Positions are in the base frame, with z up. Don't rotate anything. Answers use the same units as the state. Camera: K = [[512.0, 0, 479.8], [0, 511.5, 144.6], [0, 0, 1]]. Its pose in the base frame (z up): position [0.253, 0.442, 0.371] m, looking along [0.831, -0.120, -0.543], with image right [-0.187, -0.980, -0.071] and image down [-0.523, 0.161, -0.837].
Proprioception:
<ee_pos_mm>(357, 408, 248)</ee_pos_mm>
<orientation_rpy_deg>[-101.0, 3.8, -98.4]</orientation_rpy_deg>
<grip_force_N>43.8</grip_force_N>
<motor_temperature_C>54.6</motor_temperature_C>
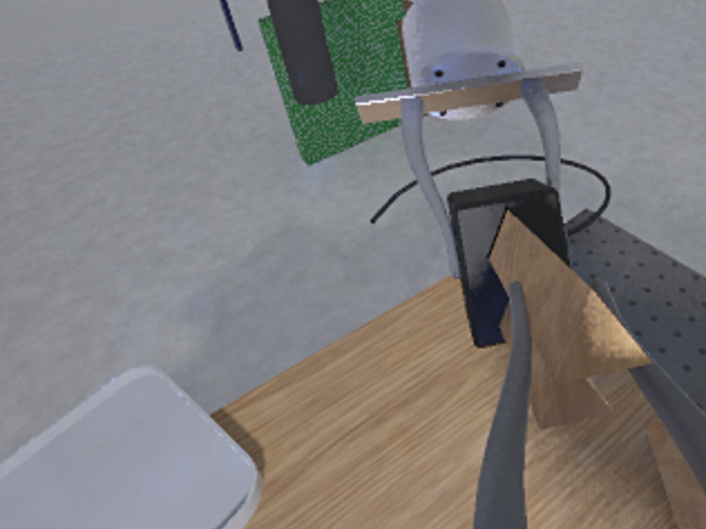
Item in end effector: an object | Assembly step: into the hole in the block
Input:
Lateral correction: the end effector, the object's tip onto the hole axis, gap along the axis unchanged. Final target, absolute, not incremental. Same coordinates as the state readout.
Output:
(357, 408, 248)

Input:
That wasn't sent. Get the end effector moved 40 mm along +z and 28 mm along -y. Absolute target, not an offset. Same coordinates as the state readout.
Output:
(357, 380, 288)
